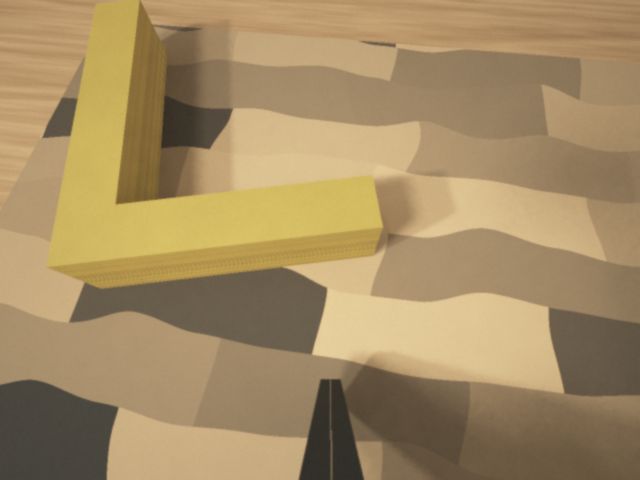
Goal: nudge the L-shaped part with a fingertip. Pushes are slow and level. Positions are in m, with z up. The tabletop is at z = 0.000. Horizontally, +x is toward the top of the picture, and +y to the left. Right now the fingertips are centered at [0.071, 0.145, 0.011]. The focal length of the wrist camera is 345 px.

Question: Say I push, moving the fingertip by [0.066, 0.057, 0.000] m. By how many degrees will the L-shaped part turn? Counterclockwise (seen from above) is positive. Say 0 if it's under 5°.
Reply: 0
